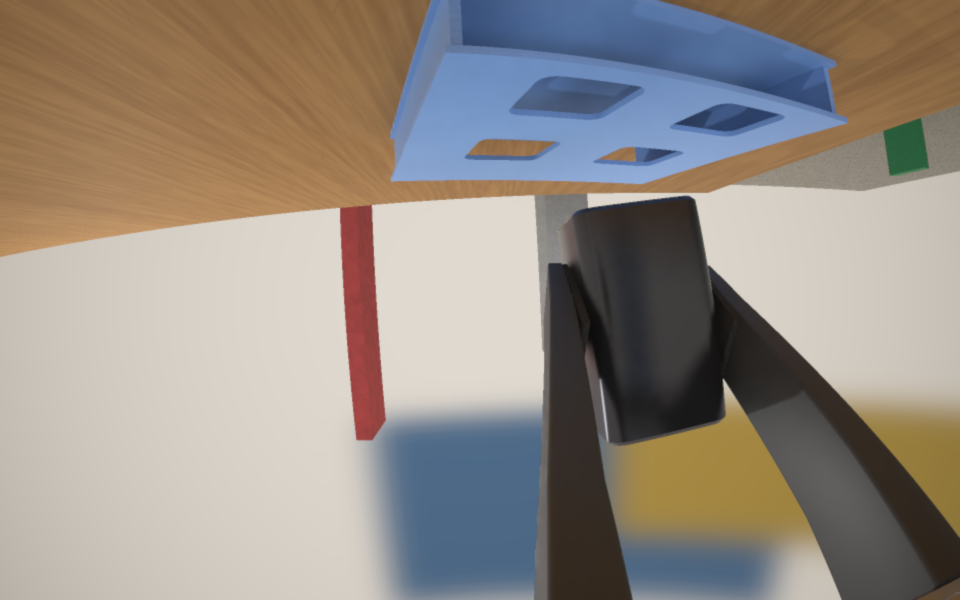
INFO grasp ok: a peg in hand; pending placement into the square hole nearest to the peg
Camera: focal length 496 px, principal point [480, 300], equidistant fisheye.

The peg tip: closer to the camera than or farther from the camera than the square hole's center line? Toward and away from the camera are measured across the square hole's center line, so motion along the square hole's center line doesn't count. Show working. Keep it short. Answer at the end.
Tip at [621, 212], square hole at [574, 100]
Gap along the axis ≈ 36.3 mm
Pushed straight in, it lands at [610, 88]
Its miss has a component of 10.0 px closer to the camera
Scale that way ≈ 1.15 px/mm
Offset = 10.0 / 1.15 = 8.7 mm
So: Closer
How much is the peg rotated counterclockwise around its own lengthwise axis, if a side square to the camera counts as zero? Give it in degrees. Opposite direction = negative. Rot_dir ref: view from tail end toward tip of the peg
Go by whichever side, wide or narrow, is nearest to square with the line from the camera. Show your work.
Across its tip, its midline runs from [567, 220] to [673, 206]
Square to the camera, that would run from [567, 223] to [676, 203]
So it's rolled about 18° clockwise
So: -18
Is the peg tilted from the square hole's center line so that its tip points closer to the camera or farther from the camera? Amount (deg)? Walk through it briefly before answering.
If it were straight, the peg would be seen about 84° from end-on
It's seen about 82° from end-on
Its tail end leans 84 - 82 = 2° closer to the camera, so its tip points farther from the camera
So: Farther, 2°
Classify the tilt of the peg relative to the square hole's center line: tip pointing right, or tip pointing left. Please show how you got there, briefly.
Tip at [621, 212]
50 mm back along its center line: [649, 393]
If it were straight, that would be at [628, 393]
The difference has a component of 21.4 px right
At about 3.55 px/mm, that's 21.4 / 3.55 = 6.0 mm
Its tail end leans asin(6.0 / 50) = 7° that way, so its tip points left
So: Left
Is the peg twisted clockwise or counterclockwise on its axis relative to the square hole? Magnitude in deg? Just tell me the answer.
Counterclockwise, 15°
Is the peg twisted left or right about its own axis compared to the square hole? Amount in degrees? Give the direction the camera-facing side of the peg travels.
Left, 15°
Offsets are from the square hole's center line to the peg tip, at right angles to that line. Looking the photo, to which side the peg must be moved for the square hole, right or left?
Left
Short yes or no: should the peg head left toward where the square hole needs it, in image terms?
Yes
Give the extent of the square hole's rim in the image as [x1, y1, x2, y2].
[504, 74, 652, 121]
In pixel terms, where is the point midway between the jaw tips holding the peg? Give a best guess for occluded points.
[628, 293]
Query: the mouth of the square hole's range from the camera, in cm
15.5 cm
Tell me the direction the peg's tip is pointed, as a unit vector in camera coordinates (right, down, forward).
[-0.16, -0.99, 0.02]
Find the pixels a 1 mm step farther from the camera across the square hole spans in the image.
1.1
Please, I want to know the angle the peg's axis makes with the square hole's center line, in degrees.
7°
